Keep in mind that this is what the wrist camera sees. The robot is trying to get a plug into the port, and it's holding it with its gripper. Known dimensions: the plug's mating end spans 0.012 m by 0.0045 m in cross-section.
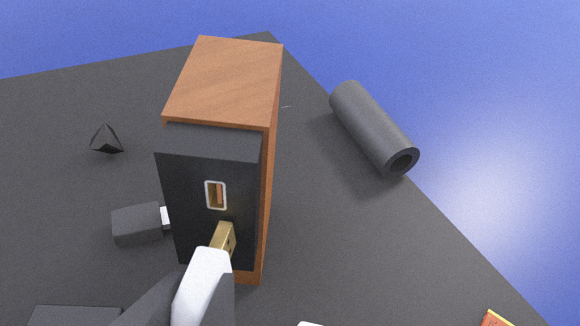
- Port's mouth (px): (215, 195)
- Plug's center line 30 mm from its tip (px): (194, 316)
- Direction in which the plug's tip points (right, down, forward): [0.21, -0.69, 0.69]
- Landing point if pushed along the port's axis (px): (229, 228)

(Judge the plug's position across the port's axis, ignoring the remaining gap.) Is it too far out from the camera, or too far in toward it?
Too far out from the camera, 16 mm.

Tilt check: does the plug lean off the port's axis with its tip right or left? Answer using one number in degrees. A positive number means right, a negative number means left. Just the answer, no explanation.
+8

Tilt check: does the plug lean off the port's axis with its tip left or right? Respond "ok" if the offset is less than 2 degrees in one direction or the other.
Right

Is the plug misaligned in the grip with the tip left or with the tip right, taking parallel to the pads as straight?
Right

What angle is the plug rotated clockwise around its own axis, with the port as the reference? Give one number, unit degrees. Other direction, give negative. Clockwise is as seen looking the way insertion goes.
-5

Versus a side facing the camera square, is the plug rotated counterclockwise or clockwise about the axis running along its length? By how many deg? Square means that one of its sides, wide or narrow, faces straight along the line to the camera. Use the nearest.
Counterclockwise, 19 degrees
